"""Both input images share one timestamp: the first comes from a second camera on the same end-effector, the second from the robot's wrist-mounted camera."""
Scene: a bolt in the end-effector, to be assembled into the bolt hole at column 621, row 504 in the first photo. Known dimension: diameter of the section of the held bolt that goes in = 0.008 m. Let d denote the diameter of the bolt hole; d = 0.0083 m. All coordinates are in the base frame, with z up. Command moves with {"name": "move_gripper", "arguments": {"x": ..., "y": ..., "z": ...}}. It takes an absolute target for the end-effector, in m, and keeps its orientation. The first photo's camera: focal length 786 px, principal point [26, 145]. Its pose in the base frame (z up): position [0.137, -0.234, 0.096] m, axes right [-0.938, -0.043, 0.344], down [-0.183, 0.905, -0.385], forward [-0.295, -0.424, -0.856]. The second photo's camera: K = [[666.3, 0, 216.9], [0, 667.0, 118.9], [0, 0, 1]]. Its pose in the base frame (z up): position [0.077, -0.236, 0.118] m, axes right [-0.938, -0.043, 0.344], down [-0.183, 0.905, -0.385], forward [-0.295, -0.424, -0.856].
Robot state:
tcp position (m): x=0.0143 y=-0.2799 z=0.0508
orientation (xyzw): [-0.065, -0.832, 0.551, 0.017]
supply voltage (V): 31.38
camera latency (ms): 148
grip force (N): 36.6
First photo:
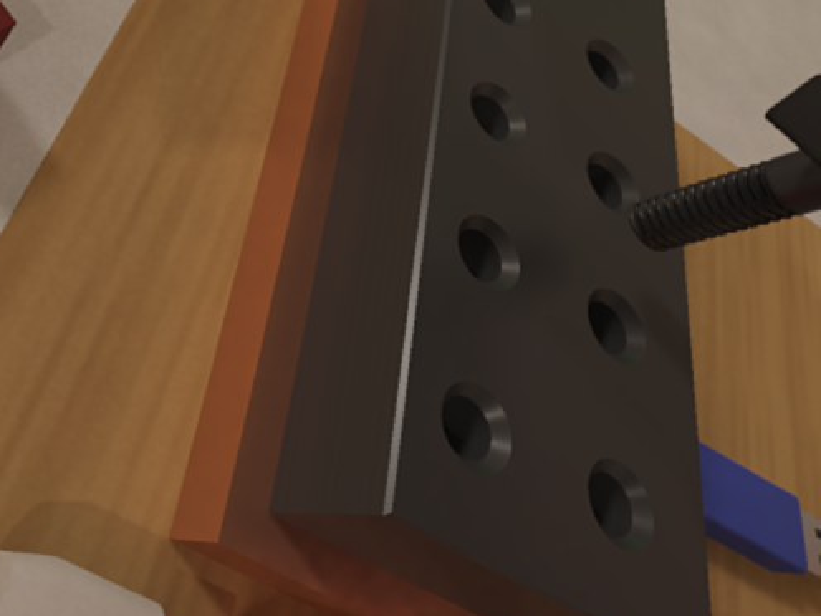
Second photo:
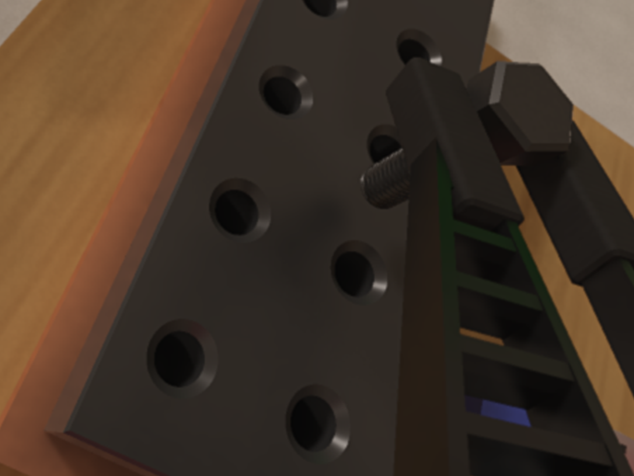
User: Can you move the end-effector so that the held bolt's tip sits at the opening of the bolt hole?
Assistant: {"name": "move_gripper", "arguments": {"x": 0.0225, "y": -0.2422, "z": 0.0422}}

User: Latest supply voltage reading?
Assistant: 31.38 V
